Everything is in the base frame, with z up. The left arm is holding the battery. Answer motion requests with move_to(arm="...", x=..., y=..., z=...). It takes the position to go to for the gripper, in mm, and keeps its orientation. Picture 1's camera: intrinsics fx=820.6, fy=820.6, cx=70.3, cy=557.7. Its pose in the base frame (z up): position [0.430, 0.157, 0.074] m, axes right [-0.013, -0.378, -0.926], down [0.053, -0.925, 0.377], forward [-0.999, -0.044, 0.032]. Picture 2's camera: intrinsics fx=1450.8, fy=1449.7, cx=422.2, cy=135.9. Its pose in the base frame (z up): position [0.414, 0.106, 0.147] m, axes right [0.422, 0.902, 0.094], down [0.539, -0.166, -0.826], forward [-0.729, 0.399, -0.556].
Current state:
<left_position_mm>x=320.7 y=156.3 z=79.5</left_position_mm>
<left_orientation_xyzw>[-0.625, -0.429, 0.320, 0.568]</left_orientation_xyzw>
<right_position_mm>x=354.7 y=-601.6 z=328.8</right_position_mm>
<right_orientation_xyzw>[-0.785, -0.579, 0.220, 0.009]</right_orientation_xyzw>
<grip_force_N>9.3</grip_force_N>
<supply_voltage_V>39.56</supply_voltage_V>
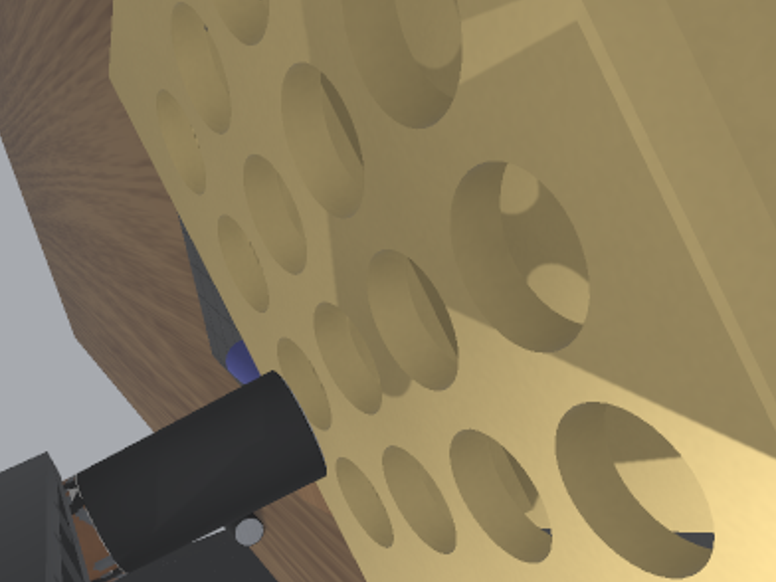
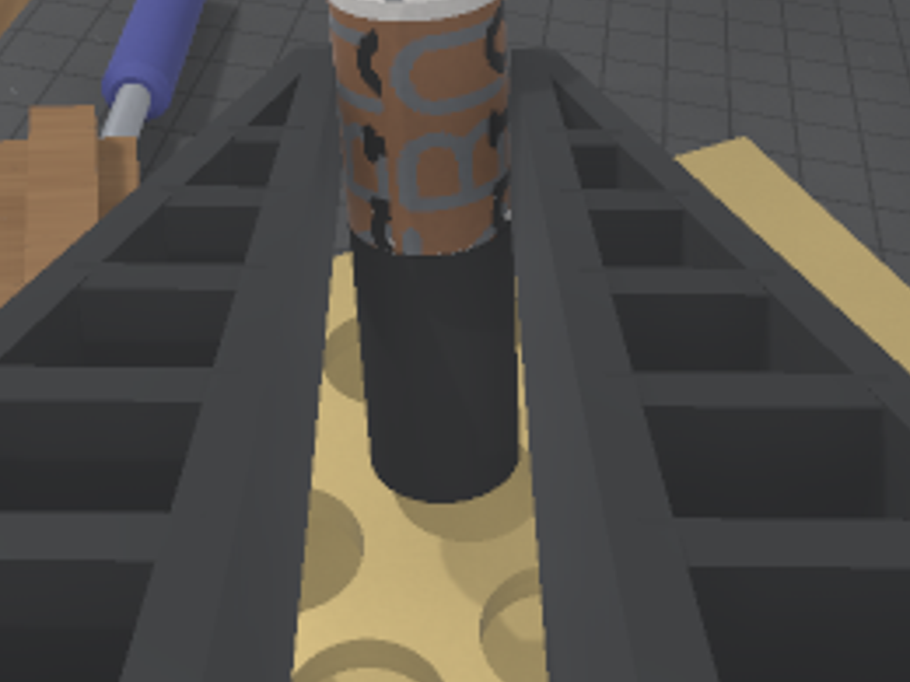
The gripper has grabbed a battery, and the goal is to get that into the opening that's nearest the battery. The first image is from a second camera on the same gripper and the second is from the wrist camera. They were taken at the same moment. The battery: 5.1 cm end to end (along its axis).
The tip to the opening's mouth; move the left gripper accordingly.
move_to(arm="left", x=317.4, y=161.4, z=70.6)
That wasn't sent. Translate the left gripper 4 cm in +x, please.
move_to(arm="left", x=360.7, y=156.3, z=79.5)
